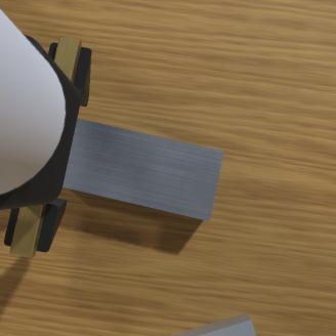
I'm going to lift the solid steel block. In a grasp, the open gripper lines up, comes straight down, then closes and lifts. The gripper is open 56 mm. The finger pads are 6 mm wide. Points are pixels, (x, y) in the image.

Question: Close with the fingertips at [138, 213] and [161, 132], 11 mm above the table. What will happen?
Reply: It's held firmly, and lifts cleanly.
